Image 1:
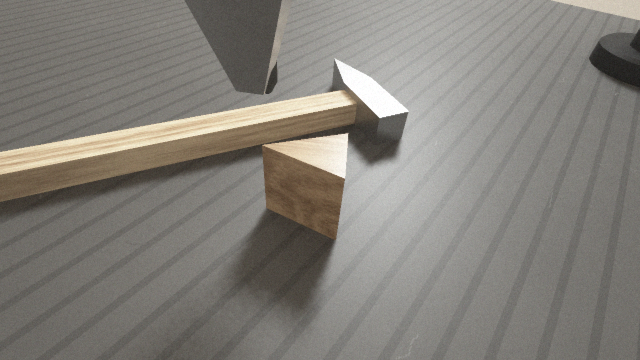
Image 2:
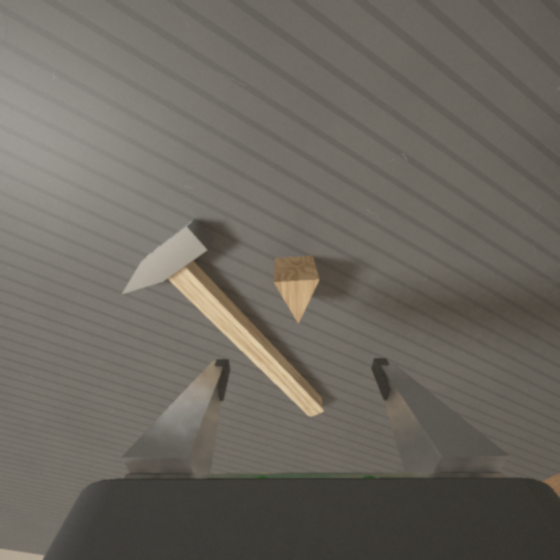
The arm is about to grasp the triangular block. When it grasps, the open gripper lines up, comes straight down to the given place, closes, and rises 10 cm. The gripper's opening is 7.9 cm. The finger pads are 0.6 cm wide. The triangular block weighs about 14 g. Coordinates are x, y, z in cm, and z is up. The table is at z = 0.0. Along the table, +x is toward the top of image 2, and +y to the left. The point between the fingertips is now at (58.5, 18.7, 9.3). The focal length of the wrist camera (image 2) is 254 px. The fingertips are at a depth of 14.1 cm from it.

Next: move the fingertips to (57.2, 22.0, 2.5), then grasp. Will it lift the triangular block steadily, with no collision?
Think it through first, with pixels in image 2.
Open fingertips: (205, 311) and (302, 310)
Their height above the table: 2.5 cm
Way in: clear.
The fingers overlap it by 1.6 cm from their tips.
They only catch its edge, so the first finger pushes it aside.
Answer: No.

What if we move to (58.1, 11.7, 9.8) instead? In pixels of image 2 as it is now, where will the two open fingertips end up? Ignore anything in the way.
(358, 377) and (503, 377)

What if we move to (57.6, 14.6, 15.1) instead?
(314, 504) and (528, 503)

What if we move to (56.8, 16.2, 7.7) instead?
(276, 364) and (399, 364)

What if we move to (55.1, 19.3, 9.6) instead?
(224, 408) and (354, 407)
